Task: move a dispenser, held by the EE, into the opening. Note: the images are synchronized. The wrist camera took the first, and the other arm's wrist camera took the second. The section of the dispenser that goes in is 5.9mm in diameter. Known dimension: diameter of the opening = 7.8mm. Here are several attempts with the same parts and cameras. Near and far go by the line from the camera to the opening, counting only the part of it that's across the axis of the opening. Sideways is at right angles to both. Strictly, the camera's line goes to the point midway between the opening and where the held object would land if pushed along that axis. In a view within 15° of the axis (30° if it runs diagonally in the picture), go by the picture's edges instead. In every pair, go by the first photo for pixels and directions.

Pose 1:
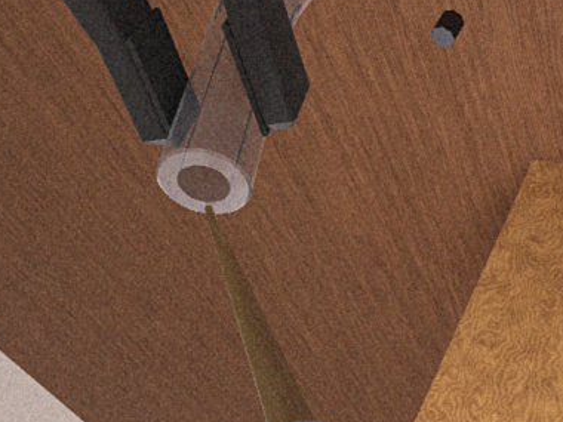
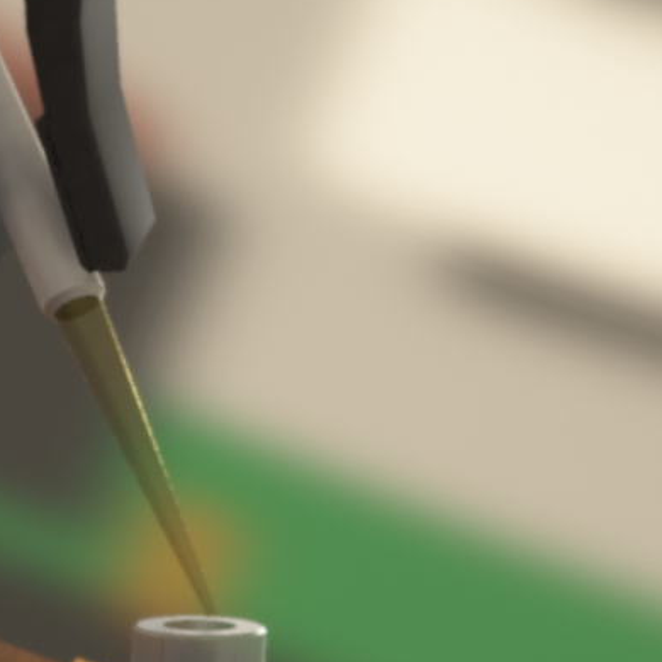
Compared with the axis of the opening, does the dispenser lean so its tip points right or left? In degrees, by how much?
27.0 degrees left
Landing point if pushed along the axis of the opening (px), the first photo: (208, 206)

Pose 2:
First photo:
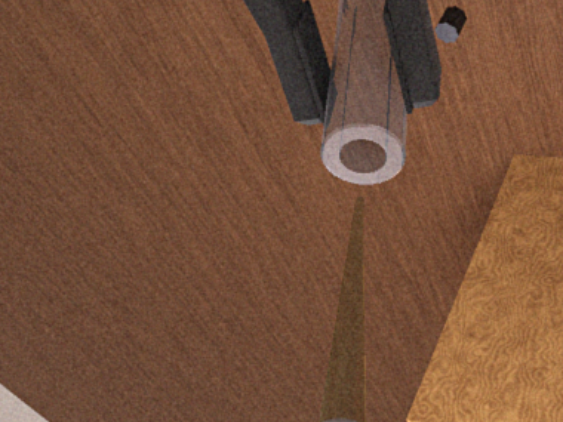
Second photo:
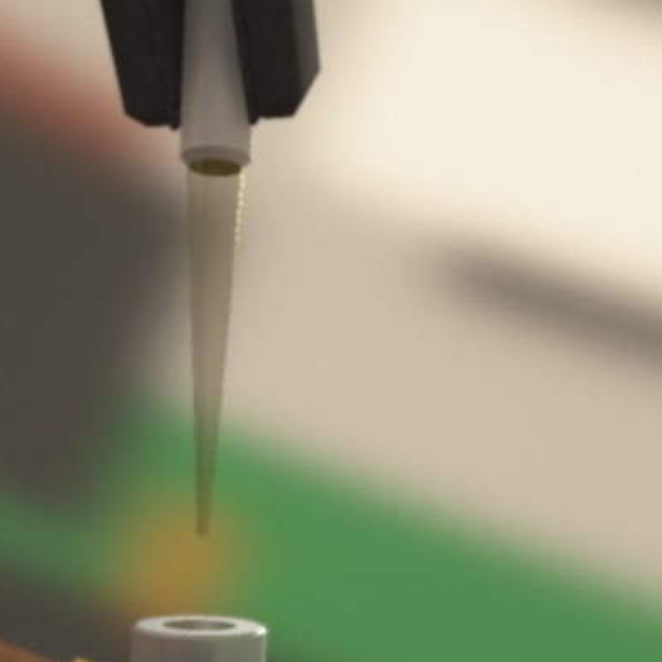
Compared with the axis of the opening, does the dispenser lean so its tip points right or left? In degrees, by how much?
0.0 degrees
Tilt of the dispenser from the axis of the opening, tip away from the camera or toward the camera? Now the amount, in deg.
0.0 degrees
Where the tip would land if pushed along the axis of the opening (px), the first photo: (363, 156)

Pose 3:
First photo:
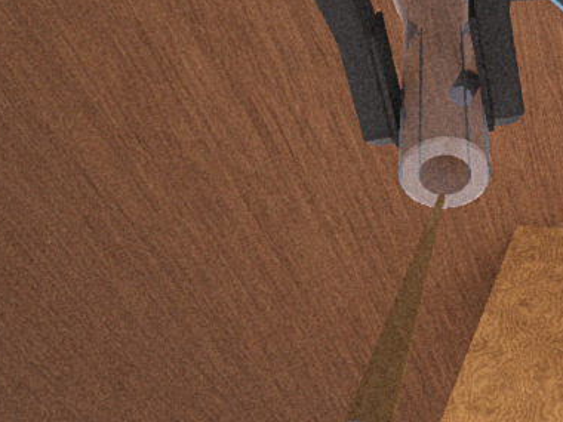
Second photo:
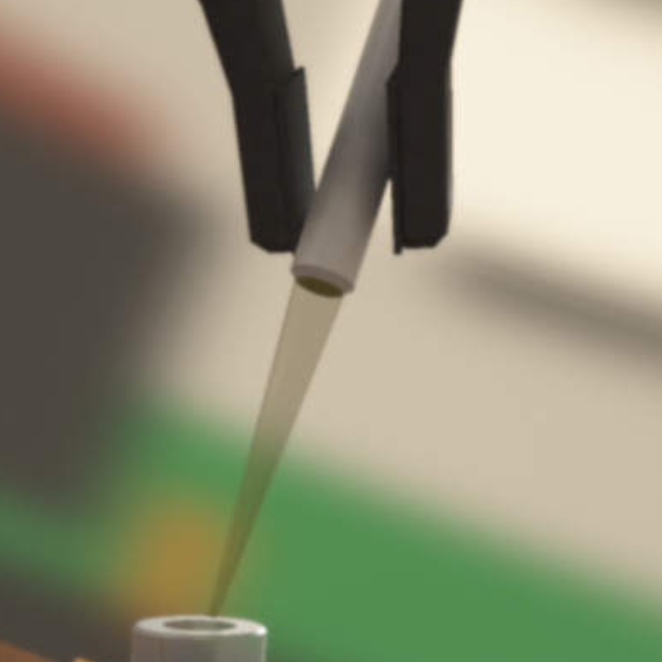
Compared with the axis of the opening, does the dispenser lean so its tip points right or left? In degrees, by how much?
15.0 degrees right
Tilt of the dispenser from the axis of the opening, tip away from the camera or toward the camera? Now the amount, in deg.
8.1 degrees toward
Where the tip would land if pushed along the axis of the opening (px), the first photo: (441, 195)

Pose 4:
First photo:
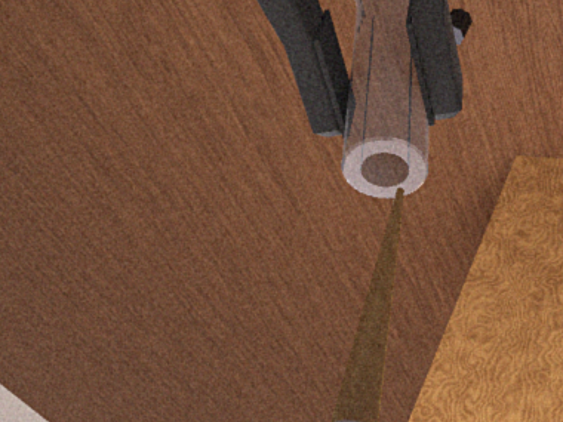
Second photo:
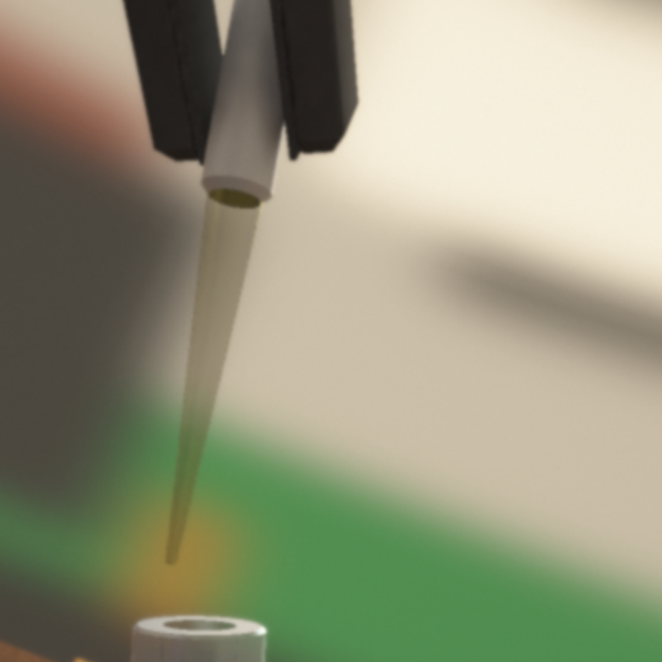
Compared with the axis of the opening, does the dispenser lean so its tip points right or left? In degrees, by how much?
7.0 degrees right
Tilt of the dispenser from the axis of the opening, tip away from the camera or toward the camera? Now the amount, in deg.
4.1 degrees toward
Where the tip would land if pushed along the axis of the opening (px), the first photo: (401, 159)

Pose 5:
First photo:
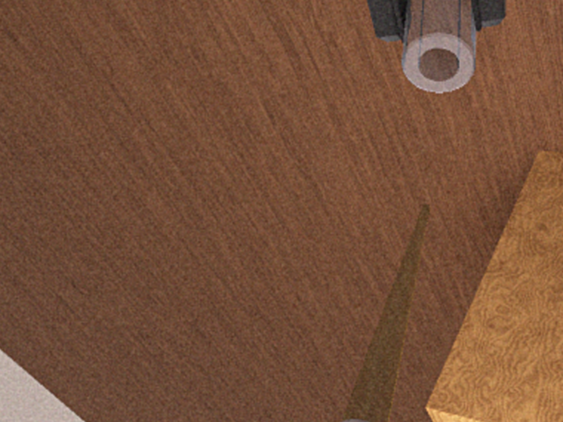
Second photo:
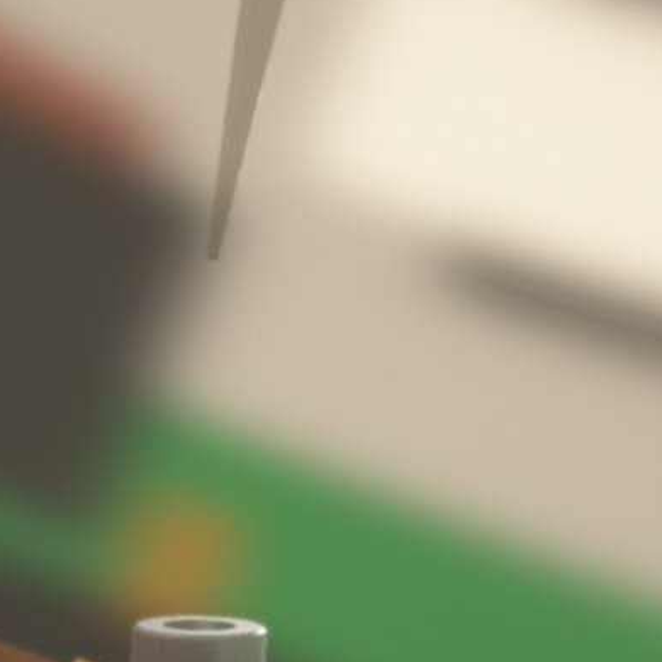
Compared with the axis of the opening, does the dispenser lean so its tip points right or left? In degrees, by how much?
9.4 degrees right
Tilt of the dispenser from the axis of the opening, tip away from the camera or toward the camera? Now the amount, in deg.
0.2 degrees away
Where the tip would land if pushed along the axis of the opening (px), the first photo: (435, 53)

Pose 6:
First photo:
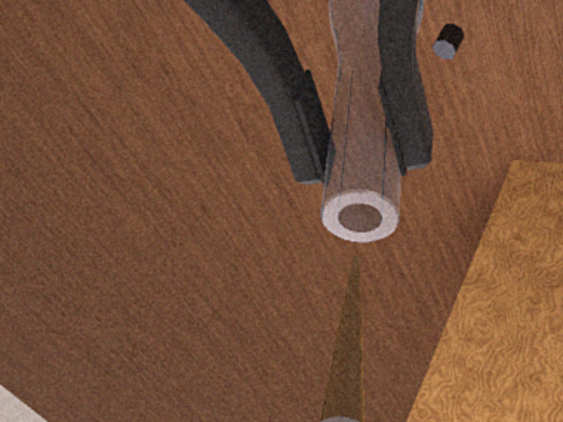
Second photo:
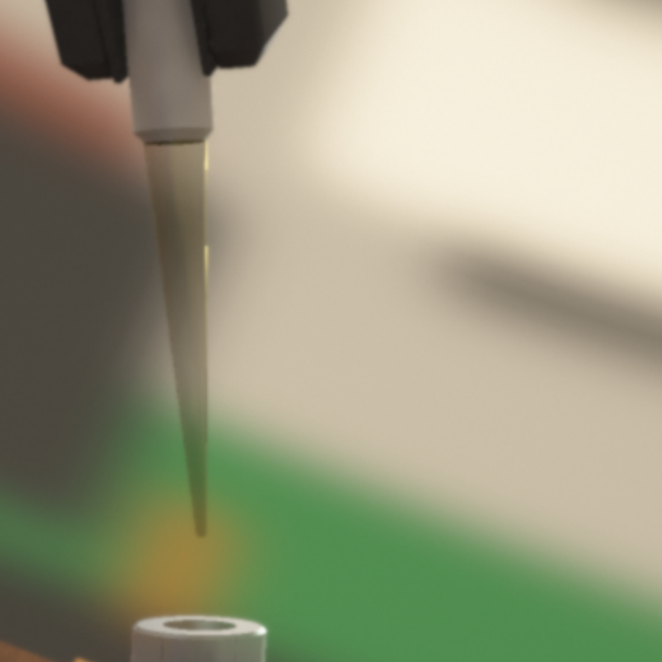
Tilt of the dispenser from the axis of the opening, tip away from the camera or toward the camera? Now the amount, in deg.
16.7 degrees away
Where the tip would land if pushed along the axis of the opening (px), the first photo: (359, 215)
